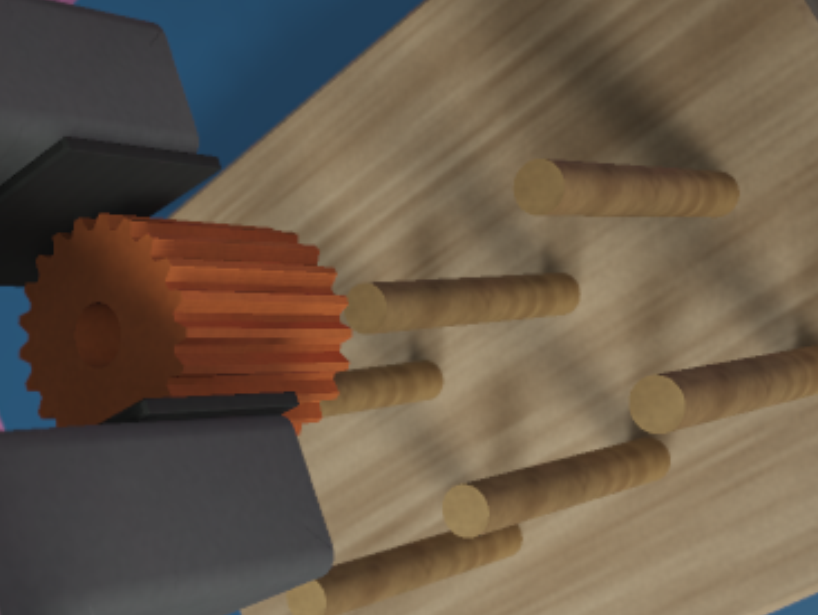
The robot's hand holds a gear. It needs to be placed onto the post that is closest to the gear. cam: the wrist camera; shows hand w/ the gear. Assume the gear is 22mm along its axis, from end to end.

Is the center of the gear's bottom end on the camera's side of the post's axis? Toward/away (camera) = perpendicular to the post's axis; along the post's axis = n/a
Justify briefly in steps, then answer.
Leading end at [265, 335], post at [365, 308]
Gap along the axis ≈ 14.4 mm
Pushed straight on, it lands at [354, 327]
Its miss has a component of 12.0 px away from the camera
Scale that way ≈ 8.22 px/mm
Offset = 12.0 / 8.22 = 1.5 mm
=> no
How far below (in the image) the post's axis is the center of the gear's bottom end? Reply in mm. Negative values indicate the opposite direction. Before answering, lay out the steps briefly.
Leading end at [265, 335], post at [365, 308]
Gap along the axis ≈ 14.4 mm
Pushed straight on, it lands at [354, 327]
Its miss has a component of 17.3 px down in the image
Scale that way ≈ 10.0 px/mm
Offset = 17.3 / 10.0 = 1.7 mm
=> 1.7
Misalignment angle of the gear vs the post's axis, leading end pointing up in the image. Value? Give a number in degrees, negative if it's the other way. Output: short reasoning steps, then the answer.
Leading end at [265, 335]
20 mm back along its center line: [111, 335]
If it were straight, that would be at [115, 348]
The difference has a component of 13.9 px up in the image
At about 12.08 px/mm, that's 13.9 / 12.08 = 1.2 mm
Its rear end leans asin(1.2 / 20) = 3° that way, so its leading end points down in the image
=> -3
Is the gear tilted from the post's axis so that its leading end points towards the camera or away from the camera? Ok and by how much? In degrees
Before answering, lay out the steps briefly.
If it were straight, the gear would be seen about 39° from end-on
It's seen about 40° from end-on
Its rear end leans 40 - 39 = 1° away from the camera, so its leading end points towards the camera
=> 1° towards
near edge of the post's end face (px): [386, 306]
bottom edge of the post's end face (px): [367, 334]
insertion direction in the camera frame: [0.64, -0.06, 0.76]
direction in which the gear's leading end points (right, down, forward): [0.66, -0.01, 0.75]
